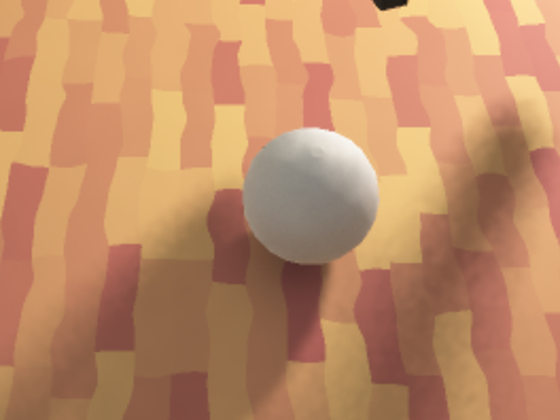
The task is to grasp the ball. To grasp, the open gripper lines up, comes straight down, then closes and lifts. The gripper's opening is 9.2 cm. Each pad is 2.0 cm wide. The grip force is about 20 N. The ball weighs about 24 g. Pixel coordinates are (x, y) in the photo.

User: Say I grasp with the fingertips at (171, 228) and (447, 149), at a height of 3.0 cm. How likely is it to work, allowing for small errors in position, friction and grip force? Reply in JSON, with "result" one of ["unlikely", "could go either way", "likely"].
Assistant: {"result": "could go either way"}
